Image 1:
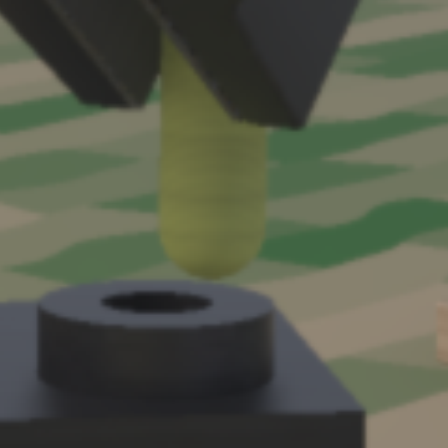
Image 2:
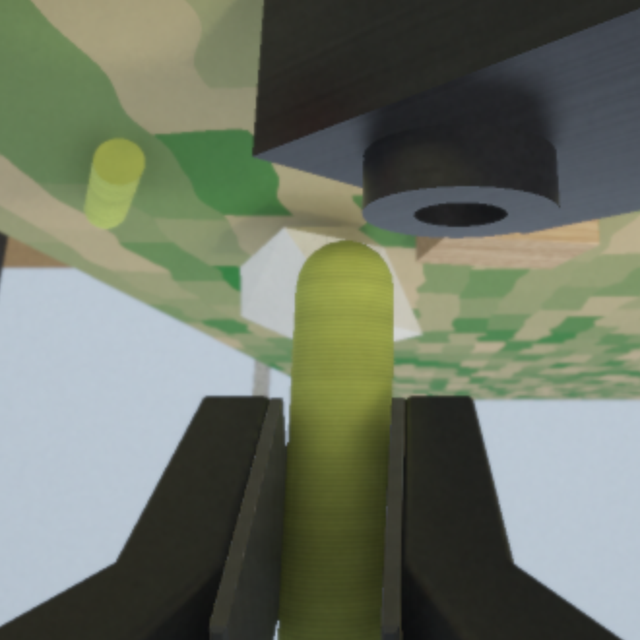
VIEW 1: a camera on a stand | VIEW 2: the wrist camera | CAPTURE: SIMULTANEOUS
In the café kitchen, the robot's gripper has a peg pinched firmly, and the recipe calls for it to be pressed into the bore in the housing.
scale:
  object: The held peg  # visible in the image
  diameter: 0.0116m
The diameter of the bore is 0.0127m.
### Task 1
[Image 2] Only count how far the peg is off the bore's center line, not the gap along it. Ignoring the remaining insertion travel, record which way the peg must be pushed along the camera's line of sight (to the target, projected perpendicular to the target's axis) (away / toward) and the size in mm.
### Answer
Away, 10.0 mm
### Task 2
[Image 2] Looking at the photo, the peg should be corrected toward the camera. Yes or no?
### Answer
No
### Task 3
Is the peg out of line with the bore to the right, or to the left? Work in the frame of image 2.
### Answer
left
